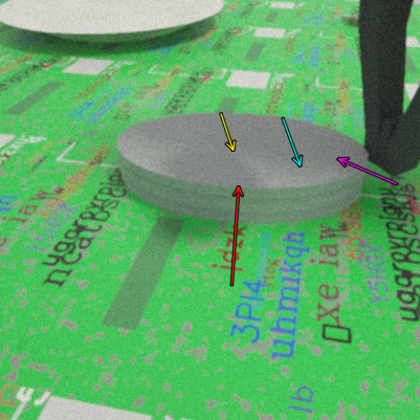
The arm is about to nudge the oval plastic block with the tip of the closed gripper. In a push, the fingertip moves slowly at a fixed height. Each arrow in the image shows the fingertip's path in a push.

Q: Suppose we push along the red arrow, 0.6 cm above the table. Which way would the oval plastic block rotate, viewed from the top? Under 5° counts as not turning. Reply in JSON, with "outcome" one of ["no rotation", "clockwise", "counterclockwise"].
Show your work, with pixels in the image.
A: The push goes from [231, 284] to [238, 186].
In the image, it goes mostly up.
The center of mass is at [240, 161]. Projected to the push's height, it's at [240, 169].
The push's line passes through the center of mass.
Pushing up, through the center of mass, slides it with almost no turn.
Answer: {"outcome": "no rotation"}
